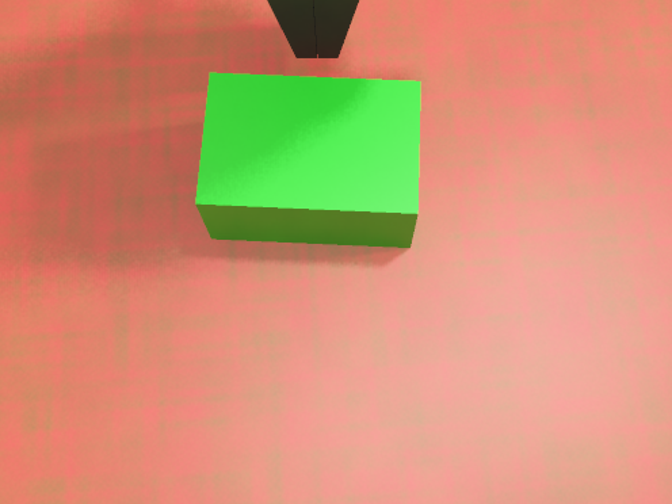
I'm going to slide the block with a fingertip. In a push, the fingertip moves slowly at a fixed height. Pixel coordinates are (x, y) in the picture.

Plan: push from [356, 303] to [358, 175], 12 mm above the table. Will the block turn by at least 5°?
Yes
